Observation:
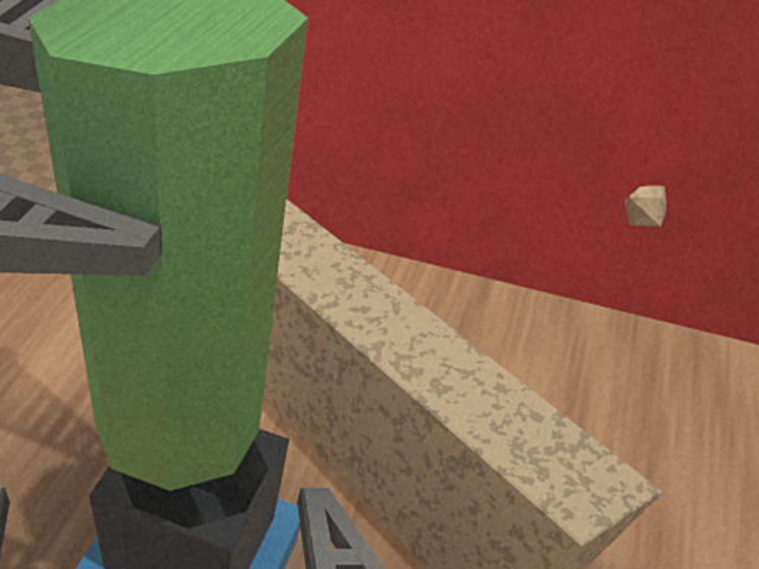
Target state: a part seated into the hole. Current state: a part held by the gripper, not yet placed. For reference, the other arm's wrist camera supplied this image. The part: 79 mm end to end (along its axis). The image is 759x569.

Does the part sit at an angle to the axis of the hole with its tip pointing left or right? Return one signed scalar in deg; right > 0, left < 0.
0

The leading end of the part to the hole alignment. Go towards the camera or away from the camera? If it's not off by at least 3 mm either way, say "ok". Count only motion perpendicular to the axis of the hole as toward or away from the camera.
ok

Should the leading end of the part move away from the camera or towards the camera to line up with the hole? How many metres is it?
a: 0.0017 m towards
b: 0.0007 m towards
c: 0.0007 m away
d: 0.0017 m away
d

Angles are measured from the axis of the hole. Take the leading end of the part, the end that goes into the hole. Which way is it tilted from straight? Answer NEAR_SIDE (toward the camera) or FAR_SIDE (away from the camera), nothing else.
NEAR_SIDE

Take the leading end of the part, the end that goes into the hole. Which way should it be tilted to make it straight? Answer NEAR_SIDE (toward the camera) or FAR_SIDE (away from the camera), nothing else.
FAR_SIDE

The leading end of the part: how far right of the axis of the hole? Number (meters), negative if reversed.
-0.0038

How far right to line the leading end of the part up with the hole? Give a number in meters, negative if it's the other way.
0.0038

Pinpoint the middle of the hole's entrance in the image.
[192, 465]

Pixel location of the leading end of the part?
[176, 426]

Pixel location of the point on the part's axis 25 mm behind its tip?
[174, 339]

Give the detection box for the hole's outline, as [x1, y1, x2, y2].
[118, 411, 265, 526]

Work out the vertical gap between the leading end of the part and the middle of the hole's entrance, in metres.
0.0164

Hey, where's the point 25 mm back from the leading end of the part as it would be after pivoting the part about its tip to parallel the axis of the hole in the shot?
[175, 343]

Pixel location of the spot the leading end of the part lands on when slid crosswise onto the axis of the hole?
[192, 421]

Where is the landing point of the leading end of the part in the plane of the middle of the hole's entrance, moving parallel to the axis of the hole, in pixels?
[177, 470]

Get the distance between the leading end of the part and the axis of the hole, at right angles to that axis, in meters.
0.0042
